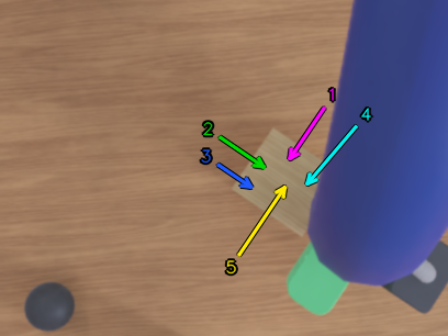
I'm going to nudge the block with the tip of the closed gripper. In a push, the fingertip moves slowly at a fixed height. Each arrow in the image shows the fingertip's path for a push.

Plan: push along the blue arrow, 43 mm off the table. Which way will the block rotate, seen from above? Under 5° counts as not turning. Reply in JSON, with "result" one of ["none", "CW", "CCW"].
{"result": "CCW"}

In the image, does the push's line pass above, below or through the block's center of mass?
Below it

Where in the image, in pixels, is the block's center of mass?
(287, 182)

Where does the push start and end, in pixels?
From (218, 164) to (251, 187)
